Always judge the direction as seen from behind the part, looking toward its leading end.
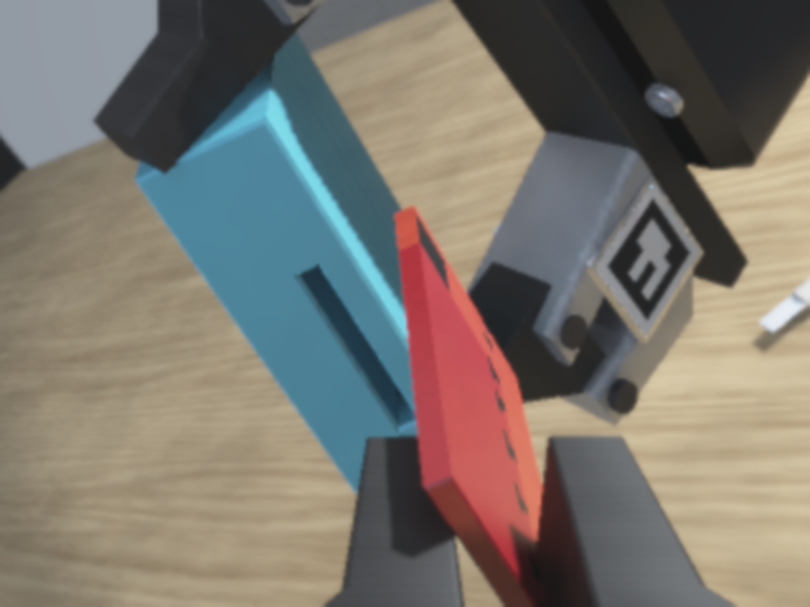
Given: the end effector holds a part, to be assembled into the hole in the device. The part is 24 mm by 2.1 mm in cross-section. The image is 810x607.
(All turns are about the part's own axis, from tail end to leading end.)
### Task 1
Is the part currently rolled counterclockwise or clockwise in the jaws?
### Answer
counterclockwise
